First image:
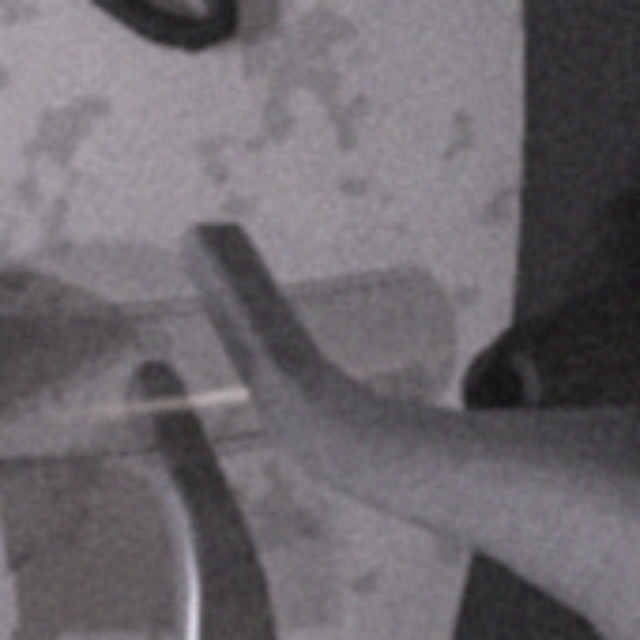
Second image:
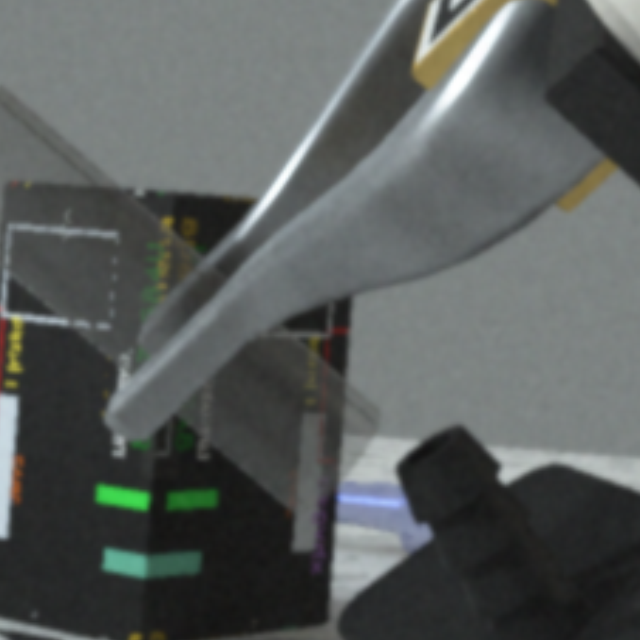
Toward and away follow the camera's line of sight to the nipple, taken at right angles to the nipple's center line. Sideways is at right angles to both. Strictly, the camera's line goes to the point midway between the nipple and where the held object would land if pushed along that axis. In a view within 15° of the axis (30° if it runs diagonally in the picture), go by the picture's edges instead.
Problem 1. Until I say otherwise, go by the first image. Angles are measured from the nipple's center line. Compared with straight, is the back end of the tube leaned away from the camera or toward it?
Away from the camera

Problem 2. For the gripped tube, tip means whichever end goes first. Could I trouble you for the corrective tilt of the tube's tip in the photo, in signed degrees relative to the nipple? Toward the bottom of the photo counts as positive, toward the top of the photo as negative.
-6.3°

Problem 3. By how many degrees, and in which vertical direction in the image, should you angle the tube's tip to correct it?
6.3° up

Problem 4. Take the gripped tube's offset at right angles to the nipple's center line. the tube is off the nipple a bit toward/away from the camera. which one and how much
away, 5.1 mm

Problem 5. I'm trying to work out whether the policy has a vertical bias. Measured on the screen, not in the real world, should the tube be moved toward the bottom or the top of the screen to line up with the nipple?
Bottom

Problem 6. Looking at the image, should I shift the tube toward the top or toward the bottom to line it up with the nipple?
Shift it toward the bottom of the image.
